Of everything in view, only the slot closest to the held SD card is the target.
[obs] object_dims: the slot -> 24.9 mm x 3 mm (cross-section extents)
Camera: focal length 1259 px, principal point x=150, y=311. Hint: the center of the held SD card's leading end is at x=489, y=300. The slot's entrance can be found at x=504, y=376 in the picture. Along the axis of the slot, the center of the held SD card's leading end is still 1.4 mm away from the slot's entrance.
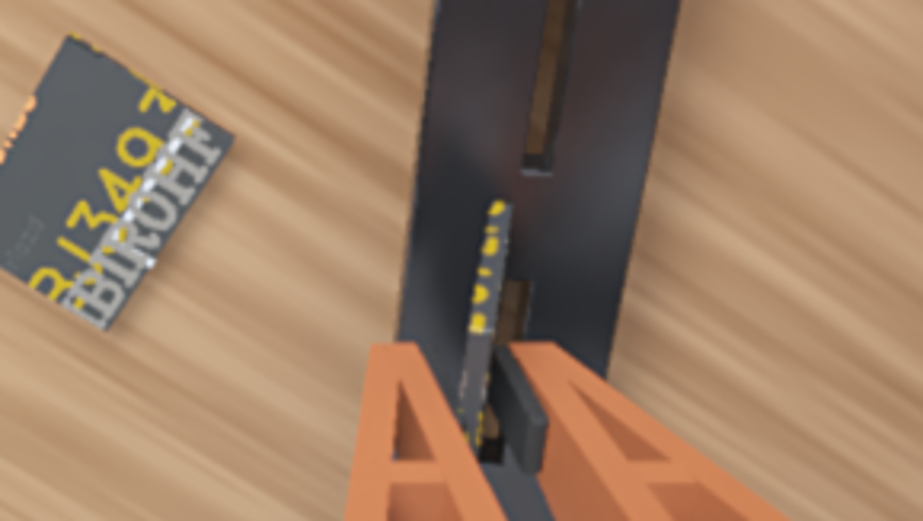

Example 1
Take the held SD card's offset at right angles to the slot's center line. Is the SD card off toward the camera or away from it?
toward

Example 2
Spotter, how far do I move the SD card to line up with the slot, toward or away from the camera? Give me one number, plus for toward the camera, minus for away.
-11 mm

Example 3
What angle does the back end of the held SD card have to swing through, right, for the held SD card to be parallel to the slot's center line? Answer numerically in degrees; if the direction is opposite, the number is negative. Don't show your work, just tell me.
9

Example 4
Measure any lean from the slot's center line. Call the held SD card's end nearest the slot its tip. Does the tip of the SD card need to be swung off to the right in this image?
No.
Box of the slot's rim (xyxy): [477, 280, 532, 465]
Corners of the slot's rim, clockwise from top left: x=505, y=280, x=532, y=282, x=502, y=465, x=477, y=463
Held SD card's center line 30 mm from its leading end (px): x=468, y=433
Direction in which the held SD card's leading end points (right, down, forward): [0.30, -0.43, 0.85]
